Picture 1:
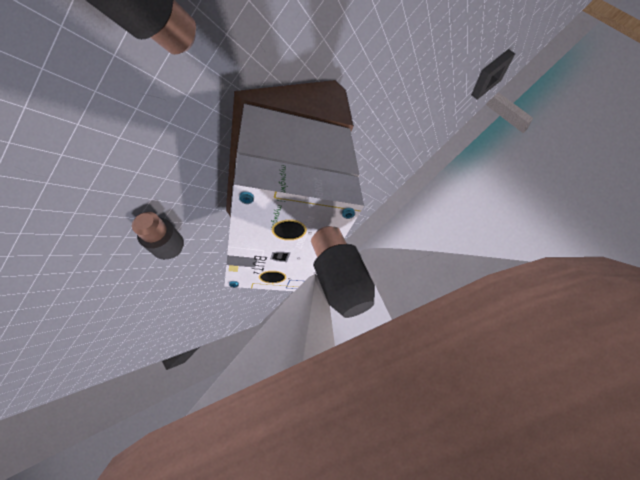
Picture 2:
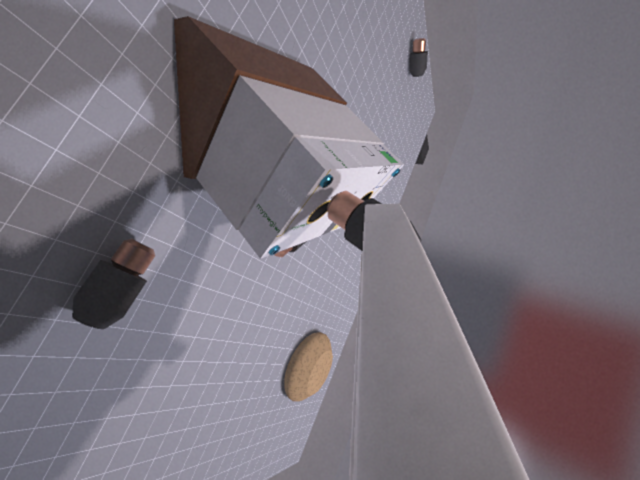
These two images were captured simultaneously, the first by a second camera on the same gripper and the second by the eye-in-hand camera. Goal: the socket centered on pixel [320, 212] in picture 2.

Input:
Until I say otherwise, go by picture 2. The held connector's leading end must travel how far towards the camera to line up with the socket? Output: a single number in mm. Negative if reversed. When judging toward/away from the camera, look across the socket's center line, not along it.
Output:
-15.0
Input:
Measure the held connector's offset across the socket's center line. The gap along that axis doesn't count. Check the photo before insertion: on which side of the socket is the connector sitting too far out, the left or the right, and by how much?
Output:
The right, 8.0 mm
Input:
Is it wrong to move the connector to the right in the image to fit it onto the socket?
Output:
Yes
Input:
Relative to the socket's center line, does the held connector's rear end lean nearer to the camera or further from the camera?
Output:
nearer
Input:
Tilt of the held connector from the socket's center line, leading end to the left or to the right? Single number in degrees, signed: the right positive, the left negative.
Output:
-13
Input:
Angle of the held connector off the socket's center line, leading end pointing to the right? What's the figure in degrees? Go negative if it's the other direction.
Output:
-13
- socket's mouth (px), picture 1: [289, 230]
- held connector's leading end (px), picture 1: [324, 233]
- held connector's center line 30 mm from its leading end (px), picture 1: [349, 290]
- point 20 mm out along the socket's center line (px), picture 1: [289, 266]
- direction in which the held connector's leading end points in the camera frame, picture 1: [-0.34, -0.79, 0.51]
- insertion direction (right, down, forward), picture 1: [-0.06, -0.82, 0.57]
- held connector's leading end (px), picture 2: [335, 203]
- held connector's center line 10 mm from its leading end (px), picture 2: [352, 214]
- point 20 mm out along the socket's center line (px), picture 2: [346, 242]
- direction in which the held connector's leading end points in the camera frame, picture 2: [-0.73, -0.55, 0.41]
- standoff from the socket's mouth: 6.0 mm
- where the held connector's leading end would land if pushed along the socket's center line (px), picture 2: [326, 193]
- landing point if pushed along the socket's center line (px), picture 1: [323, 222]
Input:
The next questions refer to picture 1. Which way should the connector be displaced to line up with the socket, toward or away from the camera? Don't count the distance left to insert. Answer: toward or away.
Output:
away
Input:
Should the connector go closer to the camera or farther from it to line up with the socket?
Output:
Farther
